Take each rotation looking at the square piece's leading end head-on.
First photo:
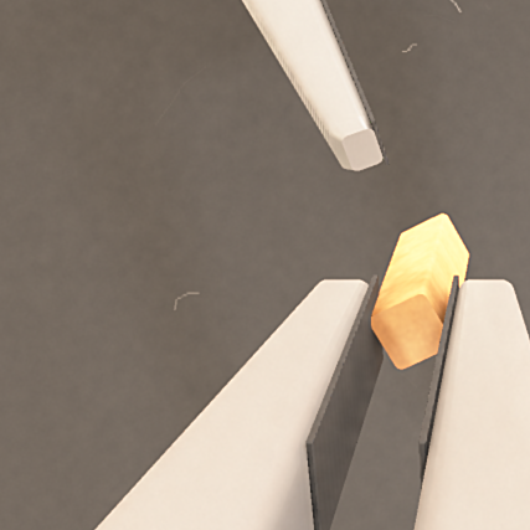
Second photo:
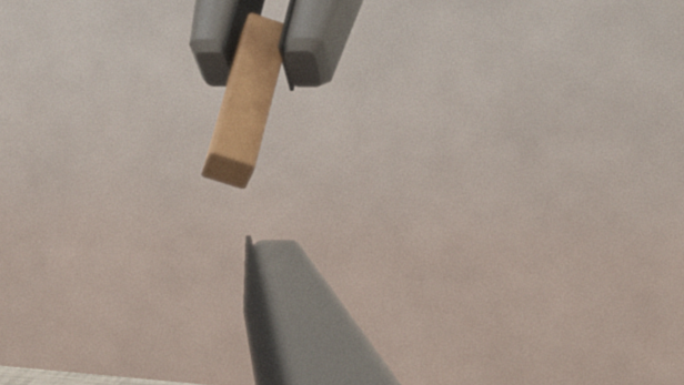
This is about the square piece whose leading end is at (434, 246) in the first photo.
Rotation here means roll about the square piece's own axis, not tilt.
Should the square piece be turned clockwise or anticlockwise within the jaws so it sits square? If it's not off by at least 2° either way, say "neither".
Anticlockwise
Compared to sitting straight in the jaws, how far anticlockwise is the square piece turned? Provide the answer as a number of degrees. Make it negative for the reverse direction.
-26.7
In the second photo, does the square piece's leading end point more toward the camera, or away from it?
Toward
